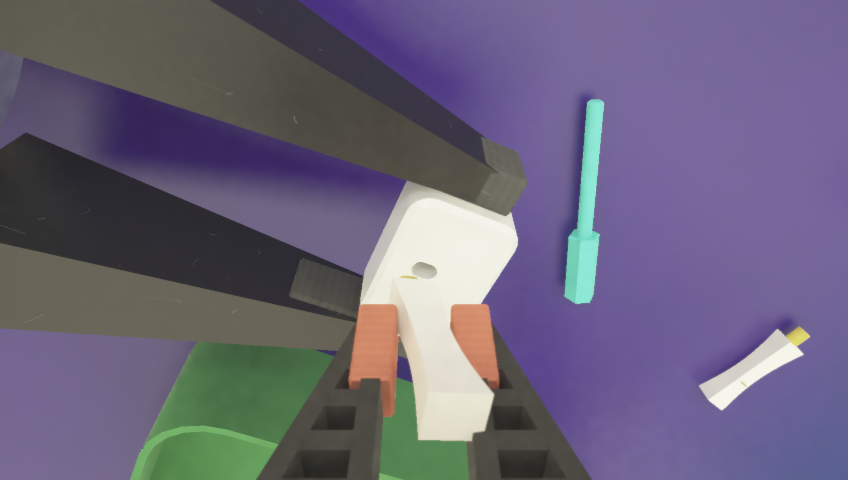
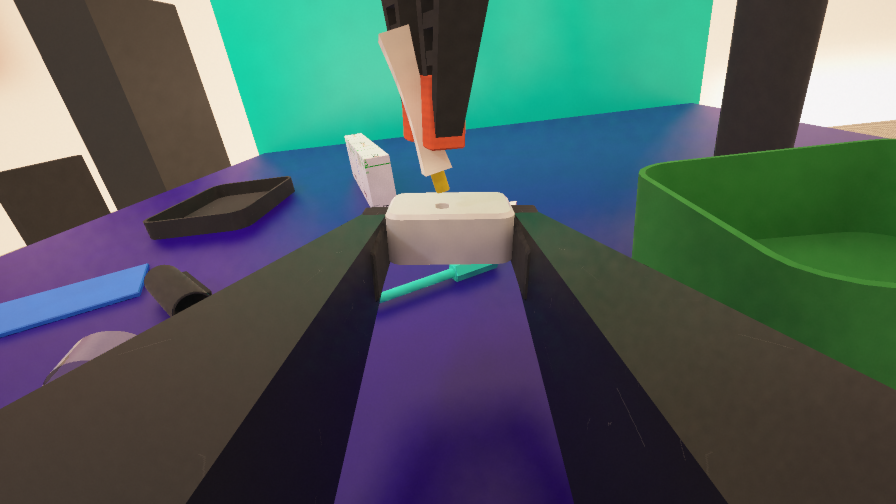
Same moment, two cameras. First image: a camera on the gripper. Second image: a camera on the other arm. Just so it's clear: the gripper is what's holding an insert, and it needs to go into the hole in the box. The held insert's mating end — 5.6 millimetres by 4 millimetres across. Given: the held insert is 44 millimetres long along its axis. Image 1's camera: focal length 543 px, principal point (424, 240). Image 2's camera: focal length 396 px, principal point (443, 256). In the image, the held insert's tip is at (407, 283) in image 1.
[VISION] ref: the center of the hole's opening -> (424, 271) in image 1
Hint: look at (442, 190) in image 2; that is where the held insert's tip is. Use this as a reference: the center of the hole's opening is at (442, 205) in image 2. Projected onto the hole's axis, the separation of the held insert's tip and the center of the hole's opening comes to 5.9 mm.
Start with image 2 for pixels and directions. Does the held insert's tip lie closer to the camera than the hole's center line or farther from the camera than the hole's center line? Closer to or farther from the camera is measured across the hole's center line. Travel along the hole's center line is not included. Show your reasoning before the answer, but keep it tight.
Image 2: tip at (442, 190), hole at (442, 205)
Image 1: tip at (407, 283), hole at (424, 271)
Let g be the gap along the axis, d the offset away from image 2's camera, and s the offset to the right in image 2
s ≈ 0.3 mm
In image 2 it looks 4.5 mm out along the axis: 0.95 g + 0.3 d = 4.5
In image 1 it looks -3.6 mm across the axis (right is positive): 0.92 d - 0.38 s = -3.6
Solving: g = 5.9 mm, d = -3.8 mm
Final answer: Closer

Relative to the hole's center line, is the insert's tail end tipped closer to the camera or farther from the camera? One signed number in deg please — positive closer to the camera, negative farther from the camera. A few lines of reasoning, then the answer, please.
If it were straight, the insert would be seen about 75° from end-on
It's seen about 80° from end-on
Its tail end leans 80 - 75 = 5° farther from the camera, so its tip points closer to the camera
Final answer: -5

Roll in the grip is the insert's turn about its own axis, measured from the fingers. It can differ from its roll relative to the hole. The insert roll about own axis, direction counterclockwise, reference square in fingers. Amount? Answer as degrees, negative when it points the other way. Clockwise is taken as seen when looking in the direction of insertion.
-11

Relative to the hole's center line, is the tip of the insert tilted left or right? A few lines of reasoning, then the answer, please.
Tip at (442, 190)
30 mm back along its center line: (409, 87)
If it were straight, that would be at (440, 81)
The difference has a component of 31.4 px left
At about 3.69 px/mm, that's 31.4 / 3.69 = 8.5 mm
Its tail end leans asin(8.5 / 30) = 16° that way, so its tip points right
Final answer: Right

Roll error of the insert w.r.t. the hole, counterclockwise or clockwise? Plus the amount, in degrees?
Counterclockwise, 12°
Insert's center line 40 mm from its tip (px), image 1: (450, 401)
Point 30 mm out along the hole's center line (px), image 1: (424, 375)
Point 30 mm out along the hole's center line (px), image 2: (440, 103)
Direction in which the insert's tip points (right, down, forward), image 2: [0.30, 0.89, 0.33]
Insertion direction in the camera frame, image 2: [0.02, 0.91, 0.42]
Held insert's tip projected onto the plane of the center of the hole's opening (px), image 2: (443, 209)
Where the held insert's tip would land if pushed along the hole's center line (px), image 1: (408, 267)
